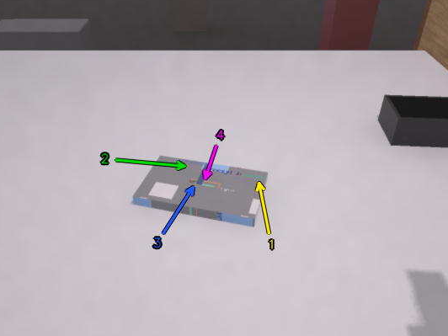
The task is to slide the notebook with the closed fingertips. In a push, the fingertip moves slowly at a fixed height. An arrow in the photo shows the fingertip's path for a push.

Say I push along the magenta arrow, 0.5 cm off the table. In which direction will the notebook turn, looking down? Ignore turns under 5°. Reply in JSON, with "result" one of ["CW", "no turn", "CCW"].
{"result": "no turn"}
